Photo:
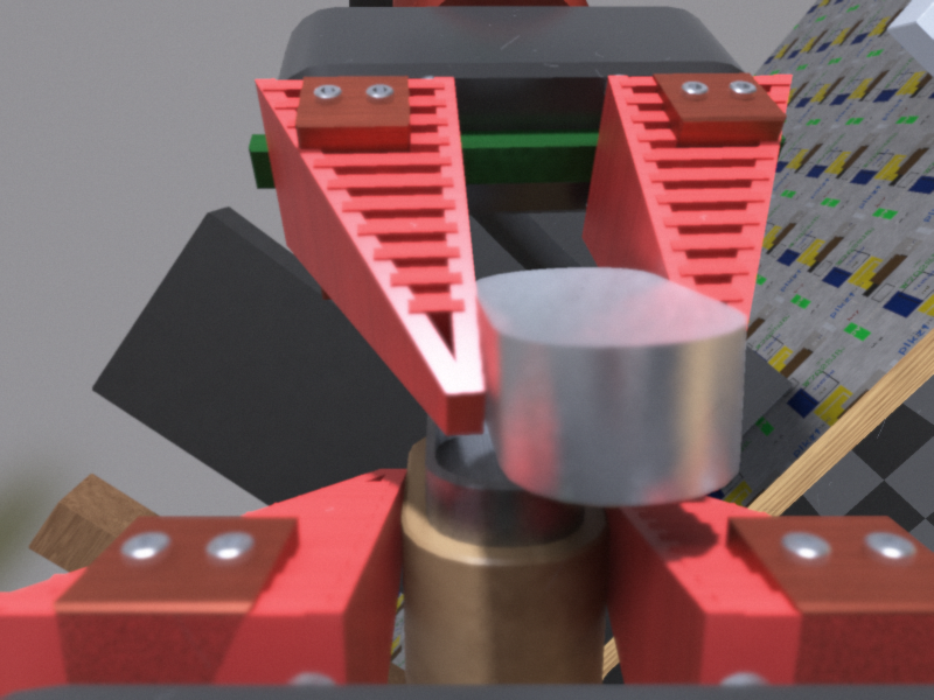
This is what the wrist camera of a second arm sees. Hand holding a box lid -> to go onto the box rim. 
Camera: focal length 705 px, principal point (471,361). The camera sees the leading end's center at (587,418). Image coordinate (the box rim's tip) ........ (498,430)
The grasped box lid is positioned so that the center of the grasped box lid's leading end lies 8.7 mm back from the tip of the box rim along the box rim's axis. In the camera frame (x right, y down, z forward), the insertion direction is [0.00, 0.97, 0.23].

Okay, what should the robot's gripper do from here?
Tilt the box lid's back end 3° to the right and 2° away from the viewer, pivoting on its leading end. Roll it 2° clockwise, as seen from its back end. Shift the box lid 13 mm to the left and 19 mm away from the viewer. Then push it straight on.
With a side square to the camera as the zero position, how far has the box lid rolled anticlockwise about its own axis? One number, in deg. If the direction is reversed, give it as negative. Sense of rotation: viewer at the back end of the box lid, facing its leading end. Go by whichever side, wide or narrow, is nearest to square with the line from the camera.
14
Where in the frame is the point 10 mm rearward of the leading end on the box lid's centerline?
(586,342)
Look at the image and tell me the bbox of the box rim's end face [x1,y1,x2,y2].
[425, 390, 585, 490]
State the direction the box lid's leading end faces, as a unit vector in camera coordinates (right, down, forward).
[0.05, 0.96, 0.27]
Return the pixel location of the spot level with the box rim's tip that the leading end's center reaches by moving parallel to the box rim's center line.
(584,481)
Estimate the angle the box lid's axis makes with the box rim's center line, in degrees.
4
